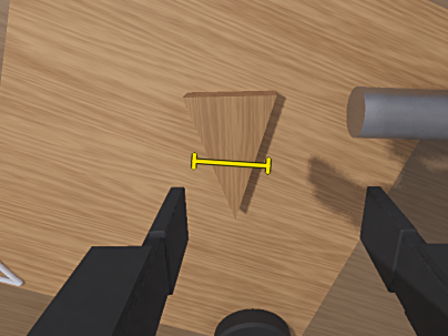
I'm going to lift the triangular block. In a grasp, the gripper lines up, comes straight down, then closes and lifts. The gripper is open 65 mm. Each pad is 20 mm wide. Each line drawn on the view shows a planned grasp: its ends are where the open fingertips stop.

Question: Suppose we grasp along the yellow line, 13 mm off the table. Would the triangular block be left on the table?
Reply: No
